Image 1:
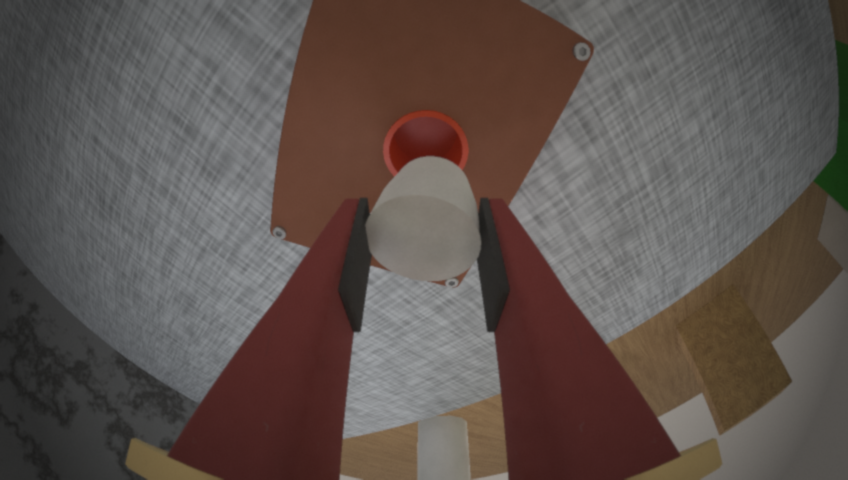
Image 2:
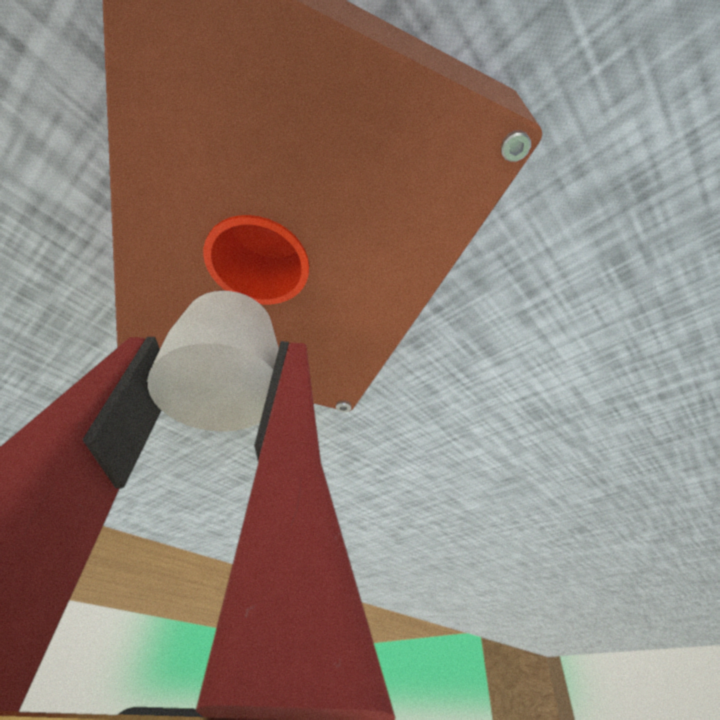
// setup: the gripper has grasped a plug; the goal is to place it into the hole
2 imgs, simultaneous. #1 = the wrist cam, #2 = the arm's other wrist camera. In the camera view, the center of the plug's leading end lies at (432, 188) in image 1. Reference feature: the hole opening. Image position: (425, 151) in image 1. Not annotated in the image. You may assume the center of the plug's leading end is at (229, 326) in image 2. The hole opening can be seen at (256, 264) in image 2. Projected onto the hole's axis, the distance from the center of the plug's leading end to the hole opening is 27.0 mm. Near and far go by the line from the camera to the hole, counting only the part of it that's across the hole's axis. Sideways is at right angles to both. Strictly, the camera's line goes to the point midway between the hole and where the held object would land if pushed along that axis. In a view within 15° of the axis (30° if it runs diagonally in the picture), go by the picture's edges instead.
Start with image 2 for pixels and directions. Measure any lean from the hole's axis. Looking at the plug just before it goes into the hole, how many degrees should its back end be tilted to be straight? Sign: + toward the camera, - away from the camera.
-8°

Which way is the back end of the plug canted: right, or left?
It's canted right.

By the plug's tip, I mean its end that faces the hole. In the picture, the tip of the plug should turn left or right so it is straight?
right
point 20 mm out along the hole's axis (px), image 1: (426, 176)
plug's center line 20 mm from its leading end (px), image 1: (423, 235)
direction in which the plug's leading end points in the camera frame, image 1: [0.13, -0.68, 0.72]
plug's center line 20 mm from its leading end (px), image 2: (218, 382)
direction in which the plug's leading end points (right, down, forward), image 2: [-0.11, -0.68, 0.73]
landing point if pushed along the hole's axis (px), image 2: (250, 262)
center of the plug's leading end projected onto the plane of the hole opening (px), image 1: (430, 153)
